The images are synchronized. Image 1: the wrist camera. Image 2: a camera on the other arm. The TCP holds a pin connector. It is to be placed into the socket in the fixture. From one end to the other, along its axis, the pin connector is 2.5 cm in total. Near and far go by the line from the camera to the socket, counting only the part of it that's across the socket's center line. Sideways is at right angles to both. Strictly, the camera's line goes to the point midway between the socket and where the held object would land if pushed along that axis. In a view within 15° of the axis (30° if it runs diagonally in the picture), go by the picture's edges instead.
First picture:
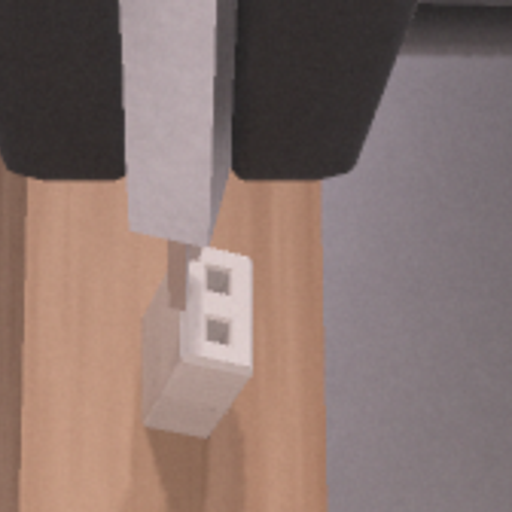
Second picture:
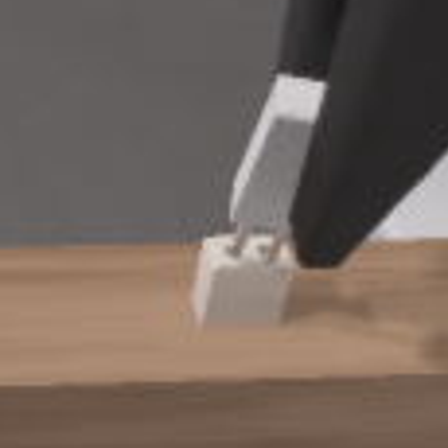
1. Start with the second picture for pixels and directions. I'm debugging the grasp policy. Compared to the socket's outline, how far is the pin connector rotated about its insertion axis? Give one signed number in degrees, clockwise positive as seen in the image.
13.9°

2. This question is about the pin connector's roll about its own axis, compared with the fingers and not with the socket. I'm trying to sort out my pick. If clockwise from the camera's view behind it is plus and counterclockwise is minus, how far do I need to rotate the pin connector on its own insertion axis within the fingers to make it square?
-13.9°

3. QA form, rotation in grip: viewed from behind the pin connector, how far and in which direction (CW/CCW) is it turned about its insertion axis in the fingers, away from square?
13.9° CW

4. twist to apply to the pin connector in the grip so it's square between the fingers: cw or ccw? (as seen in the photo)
ccw

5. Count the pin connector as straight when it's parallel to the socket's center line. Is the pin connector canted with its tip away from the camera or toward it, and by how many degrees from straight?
Tip away from the camera, 18.6°

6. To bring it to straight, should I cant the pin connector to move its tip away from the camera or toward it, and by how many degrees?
Tip toward the camera, 18.6°

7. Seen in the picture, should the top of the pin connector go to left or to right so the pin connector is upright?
left

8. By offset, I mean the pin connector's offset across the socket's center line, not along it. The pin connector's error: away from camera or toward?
Toward the camera.

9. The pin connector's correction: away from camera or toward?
Away from the camera.

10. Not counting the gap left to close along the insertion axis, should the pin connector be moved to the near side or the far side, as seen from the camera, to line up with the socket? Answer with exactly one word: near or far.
far
